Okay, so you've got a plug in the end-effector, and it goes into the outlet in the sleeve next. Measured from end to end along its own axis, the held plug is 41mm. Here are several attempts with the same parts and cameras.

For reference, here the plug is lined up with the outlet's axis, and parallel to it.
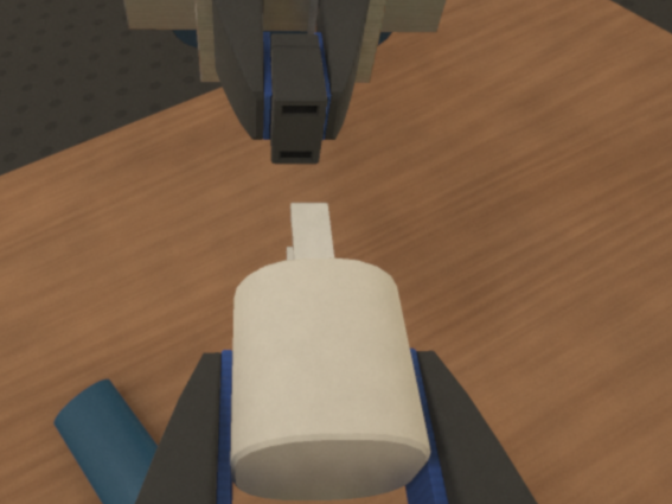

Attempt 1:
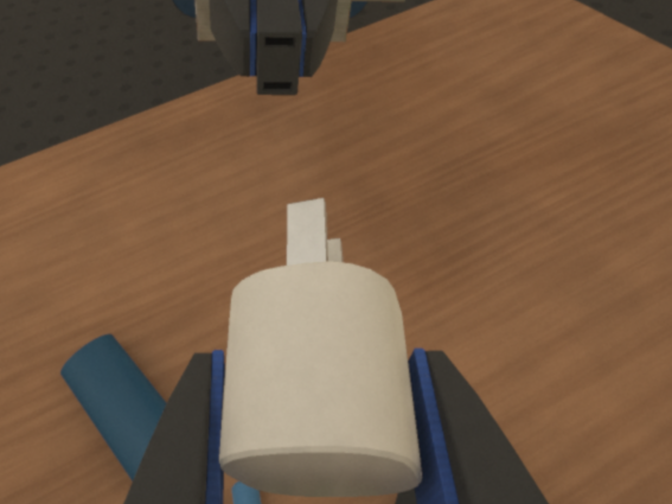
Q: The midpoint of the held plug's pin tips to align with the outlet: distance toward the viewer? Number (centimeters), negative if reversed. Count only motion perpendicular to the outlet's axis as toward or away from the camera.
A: -0.2

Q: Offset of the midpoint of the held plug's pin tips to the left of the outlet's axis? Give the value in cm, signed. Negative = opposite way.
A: -0.5

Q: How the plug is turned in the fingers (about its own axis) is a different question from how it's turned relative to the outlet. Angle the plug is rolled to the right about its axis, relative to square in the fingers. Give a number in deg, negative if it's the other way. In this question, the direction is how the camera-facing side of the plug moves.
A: -20
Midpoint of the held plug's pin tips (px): x=316, y=222
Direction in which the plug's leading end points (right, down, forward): [0.03, -0.80, 0.61]

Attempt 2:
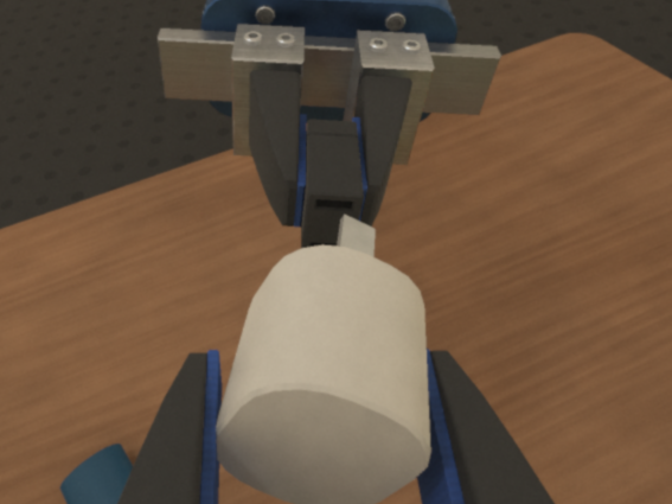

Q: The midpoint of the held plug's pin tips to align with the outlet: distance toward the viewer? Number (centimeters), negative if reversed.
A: -0.3

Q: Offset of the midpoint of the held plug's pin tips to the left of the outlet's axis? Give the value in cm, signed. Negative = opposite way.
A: -0.2

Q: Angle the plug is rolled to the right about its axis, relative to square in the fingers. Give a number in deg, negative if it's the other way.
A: 22
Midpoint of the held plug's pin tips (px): x=341, y=245
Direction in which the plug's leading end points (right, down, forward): [0.19, -0.60, 0.78]

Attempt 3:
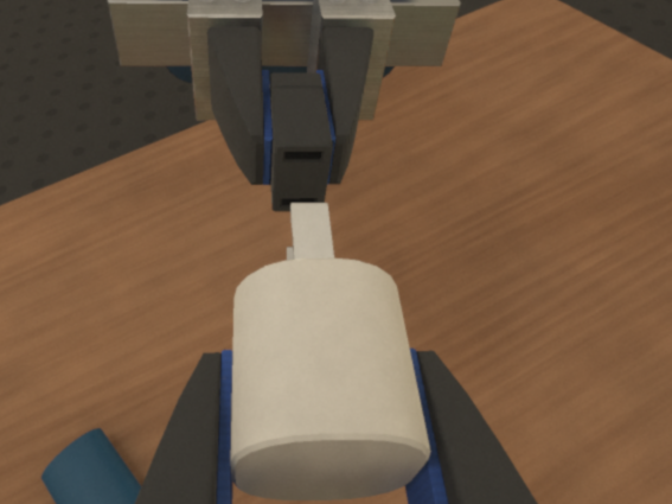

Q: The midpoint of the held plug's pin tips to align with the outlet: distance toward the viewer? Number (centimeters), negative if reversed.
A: 0.0

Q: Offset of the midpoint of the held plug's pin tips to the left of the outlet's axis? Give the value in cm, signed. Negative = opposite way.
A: 0.0

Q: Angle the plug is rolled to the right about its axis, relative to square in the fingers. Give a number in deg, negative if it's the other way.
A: 0
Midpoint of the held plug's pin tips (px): x=305, y=227
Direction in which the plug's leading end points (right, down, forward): [-0.02, -0.75, 0.66]

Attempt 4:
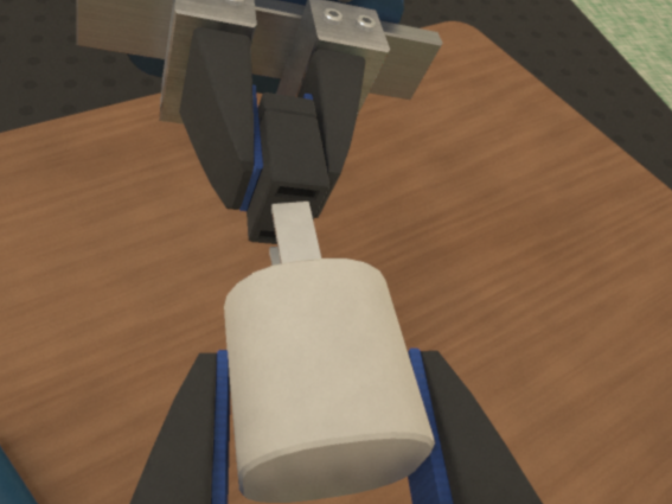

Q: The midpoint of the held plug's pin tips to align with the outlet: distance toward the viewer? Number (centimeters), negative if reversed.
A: 0.0

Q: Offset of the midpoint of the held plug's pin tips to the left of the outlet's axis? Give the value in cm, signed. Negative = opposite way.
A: 0.0

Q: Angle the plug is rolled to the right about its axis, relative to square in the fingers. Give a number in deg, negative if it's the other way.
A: 0
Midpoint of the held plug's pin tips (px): x=287, y=226
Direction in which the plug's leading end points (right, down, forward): [-0.13, -0.76, 0.64]

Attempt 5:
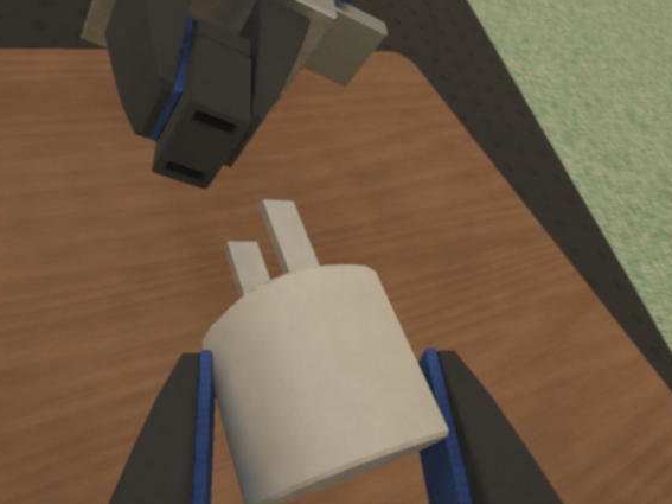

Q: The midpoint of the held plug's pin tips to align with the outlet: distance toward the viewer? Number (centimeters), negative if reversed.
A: 0.9

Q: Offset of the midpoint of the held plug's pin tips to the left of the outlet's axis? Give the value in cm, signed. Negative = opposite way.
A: -1.0

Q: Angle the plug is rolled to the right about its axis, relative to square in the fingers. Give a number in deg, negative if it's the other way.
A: 30
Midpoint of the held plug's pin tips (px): x=256, y=222
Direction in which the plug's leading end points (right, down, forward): [-0.31, -0.81, 0.50]

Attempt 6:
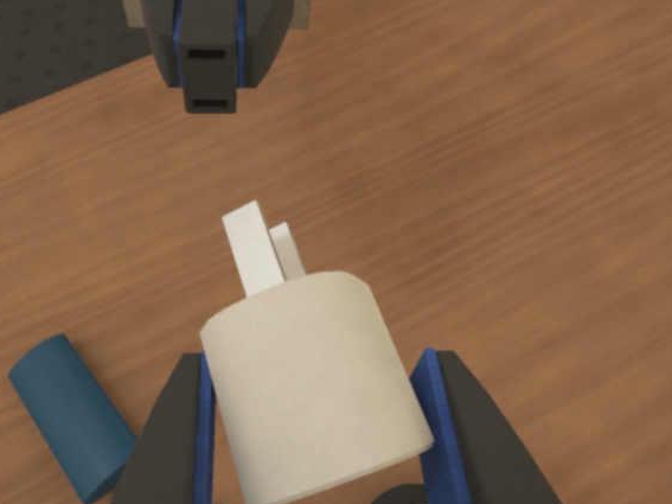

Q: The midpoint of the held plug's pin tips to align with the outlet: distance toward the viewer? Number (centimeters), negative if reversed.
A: 0.3

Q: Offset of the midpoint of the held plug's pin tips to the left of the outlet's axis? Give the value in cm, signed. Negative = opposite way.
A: -0.9

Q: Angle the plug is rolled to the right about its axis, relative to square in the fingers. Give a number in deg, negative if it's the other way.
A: -27
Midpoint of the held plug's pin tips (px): x=256, y=219
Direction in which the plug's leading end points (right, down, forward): [-0.31, -0.84, 0.44]
